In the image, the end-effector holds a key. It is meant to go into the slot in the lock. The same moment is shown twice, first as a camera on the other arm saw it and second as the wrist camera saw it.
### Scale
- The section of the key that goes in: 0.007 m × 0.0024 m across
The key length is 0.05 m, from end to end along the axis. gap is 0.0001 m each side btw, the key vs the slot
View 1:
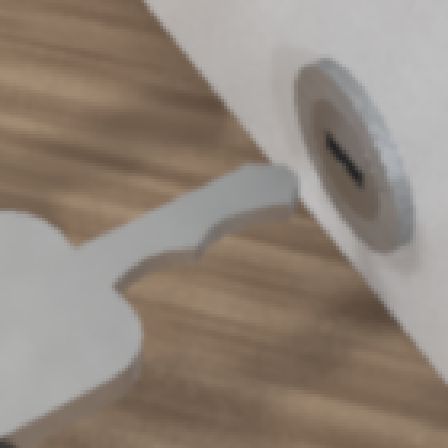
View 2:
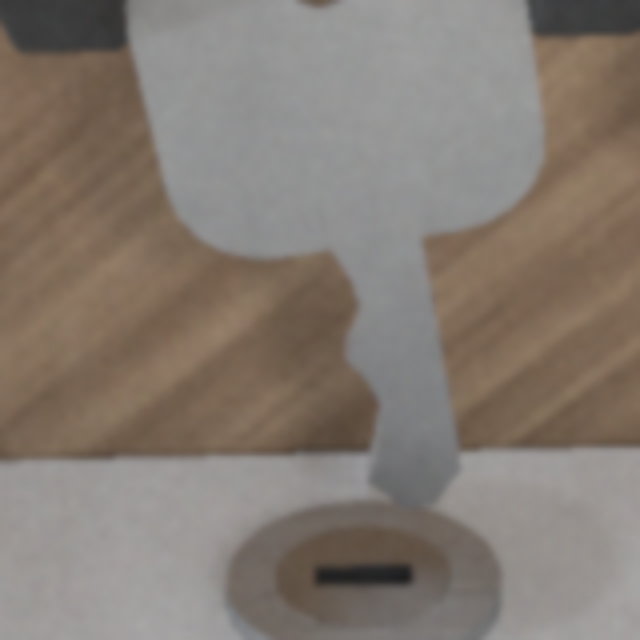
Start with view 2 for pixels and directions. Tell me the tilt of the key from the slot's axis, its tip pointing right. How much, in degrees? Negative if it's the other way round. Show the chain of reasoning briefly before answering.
Tip at [419, 496]
30 mm back along its center line: [354, 157]
If it were straight, that would be at [414, 128]
The difference has a component of 60.5 px left
At about 14.69 px/mm, that's 60.5 / 14.69 = 4.1 mm
Its tail end leans asin(4.1 / 30) = 8° that way, so its tip points right
=> 8
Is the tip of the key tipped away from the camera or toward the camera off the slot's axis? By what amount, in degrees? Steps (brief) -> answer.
If it were straight, the key would be seen about 57° from end-on
It's seen about 51° from end-on
Its tail end leans 57 - 51 = 6° toward the camera, so its tip points away from the camera
=> away, 6°
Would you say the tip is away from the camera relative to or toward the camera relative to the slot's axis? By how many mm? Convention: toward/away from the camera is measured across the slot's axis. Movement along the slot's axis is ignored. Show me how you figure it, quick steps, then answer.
View 2: tip at [419, 496], slot at [363, 575]
View 1: tip at [292, 180], slot at [344, 160]
Let g be the gap along the axis, d the offset away from view 2's camera, and s the offset to the right in view 2
s ≈ 4.2 mm
In view 2 it looks 5.7 mm out along the axis: 0.82 g + 0.57 d - 0.01 s = 5.7
In view 1 it looks -0.3 mm across the axis (down is positive): 0.63 d - 0.77 s = -0.3
Solving: g = 3.8 mm, d = 4.7 mm
=> away, 4.7 mm
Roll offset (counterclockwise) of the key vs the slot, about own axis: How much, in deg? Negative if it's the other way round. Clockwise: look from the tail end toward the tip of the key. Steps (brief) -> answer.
Across its tip, its midline runs from [405, 498] to [433, 494]
Matched to the slot, that would run from [405, 498] to [433, 495]
So it's rolled about 1° counterclockwise
=> 1
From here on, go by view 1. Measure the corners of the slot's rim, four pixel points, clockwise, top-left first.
[325, 128], [363, 173], [364, 192], [326, 147]
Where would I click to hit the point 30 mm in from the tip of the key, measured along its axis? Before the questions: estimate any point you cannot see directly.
[40, 306]
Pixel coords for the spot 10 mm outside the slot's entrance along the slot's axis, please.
[256, 200]
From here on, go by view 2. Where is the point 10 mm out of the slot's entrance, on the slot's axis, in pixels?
[360, 460]
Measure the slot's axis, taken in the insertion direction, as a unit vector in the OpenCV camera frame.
[0.04, 0.89, 0.46]
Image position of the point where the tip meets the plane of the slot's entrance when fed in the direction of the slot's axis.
[419, 539]
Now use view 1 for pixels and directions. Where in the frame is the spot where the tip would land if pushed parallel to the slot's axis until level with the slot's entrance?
[325, 165]
